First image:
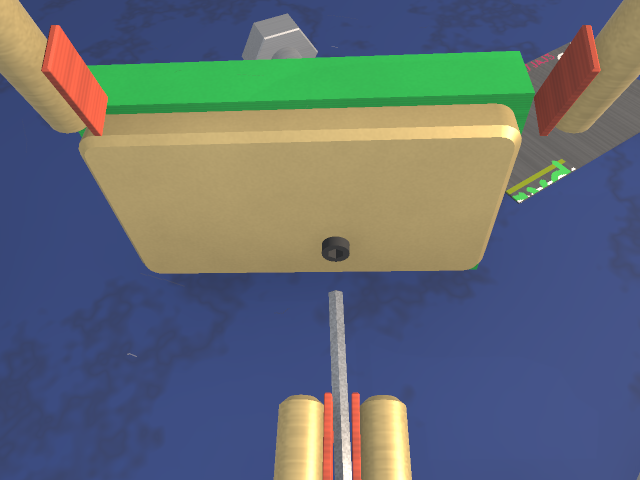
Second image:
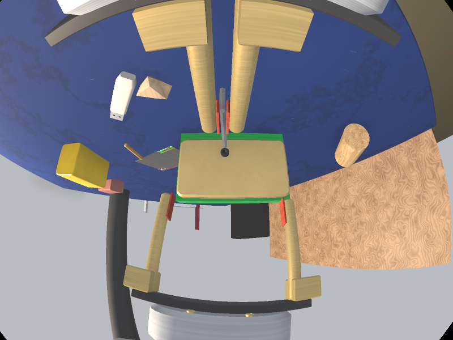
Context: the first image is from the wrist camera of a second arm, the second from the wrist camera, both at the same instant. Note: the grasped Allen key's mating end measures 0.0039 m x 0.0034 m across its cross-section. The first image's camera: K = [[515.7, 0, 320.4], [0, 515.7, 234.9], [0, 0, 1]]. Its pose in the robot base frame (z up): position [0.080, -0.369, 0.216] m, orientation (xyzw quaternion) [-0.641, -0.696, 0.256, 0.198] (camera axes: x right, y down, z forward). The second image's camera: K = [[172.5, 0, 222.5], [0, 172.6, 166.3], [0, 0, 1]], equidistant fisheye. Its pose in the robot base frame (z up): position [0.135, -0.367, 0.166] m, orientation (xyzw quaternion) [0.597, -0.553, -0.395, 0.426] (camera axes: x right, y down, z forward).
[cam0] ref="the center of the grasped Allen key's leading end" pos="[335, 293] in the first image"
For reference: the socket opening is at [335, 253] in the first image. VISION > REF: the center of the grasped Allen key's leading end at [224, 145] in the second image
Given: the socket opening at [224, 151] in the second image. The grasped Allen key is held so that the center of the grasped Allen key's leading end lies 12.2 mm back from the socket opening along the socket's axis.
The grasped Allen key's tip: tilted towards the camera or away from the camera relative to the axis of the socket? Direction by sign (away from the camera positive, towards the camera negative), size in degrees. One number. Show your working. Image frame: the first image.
Tip at [335, 293]
30 mm back along its center line: [341, 419]
If it were straight, that would be at [334, 417]
The difference has a component of 2.4 px away from the camera
At about 1.57 px/mm, that's 2.4 / 1.57 = 1.5 mm
Its tail end leans asin(1.5 / 30) = 3° that way, so its tip points towards the camera
Answer: -3
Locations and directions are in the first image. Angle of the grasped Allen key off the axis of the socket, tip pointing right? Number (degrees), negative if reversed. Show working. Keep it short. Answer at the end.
Tip at [335, 293]
30 mm back along its center line: [341, 419]
If it were straight, that would be at [334, 417]
The difference has a component of 6.2 px right
At about 4.78 px/mm, that's 6.2 / 4.78 = 1.3 mm
Its tail end leans asin(1.3 / 30) = 2° that way, so its tip points left
Answer: -2
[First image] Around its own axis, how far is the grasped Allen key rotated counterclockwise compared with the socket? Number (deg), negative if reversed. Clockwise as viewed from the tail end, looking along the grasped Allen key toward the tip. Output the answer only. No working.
0
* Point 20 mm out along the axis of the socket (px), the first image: [335, 323]
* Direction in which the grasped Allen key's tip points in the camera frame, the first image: [-0.02, -0.82, 0.57]
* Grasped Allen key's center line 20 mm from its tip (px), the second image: [224, 131]
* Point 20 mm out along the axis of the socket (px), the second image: [225, 140]
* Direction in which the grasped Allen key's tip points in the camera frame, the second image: [0.04, 0.37, 0.93]
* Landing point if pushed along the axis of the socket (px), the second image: [224, 152]
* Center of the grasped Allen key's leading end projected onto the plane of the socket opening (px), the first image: [335, 252]
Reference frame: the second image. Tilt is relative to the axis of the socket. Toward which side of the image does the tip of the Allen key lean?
Right
